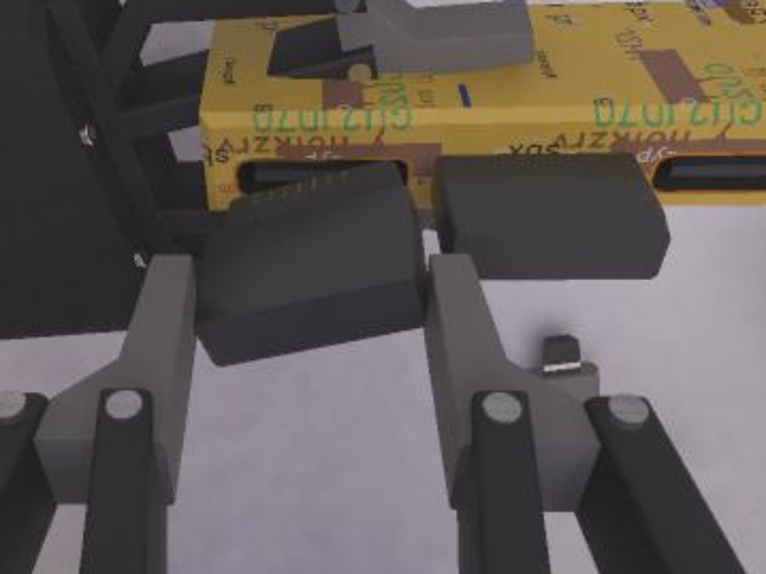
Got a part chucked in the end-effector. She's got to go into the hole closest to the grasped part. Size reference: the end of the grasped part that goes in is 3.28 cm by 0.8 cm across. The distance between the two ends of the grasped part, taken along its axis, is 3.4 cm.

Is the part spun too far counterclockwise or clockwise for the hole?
Counterclockwise
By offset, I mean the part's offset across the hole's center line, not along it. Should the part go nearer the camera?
No
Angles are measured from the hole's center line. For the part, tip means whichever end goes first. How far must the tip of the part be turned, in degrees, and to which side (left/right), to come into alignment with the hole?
2 degrees, left
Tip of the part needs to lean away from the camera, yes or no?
No
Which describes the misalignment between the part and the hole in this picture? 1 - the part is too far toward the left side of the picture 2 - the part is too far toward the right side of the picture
1
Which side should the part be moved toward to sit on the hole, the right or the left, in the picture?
right
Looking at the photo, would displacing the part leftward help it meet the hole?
No
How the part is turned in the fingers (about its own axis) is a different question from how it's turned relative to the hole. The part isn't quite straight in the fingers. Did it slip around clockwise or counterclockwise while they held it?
It slipped around counterclockwise, 18 degrees.
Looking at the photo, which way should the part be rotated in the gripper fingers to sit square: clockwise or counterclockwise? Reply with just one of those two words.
clockwise
